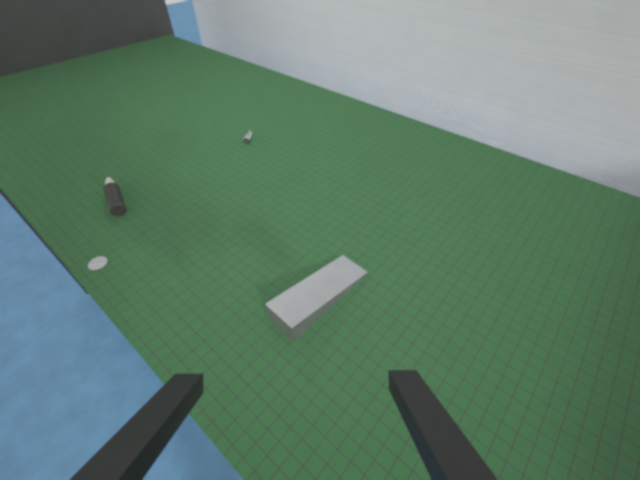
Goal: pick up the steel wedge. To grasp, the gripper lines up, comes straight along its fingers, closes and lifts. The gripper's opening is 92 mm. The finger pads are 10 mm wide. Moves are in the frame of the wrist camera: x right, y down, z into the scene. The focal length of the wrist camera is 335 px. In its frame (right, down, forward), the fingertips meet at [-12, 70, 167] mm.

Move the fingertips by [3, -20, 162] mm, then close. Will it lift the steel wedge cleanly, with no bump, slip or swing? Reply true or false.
false

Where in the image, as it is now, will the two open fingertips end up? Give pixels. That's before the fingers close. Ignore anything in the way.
[264, 292] and [358, 291]

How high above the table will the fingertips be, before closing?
13 mm
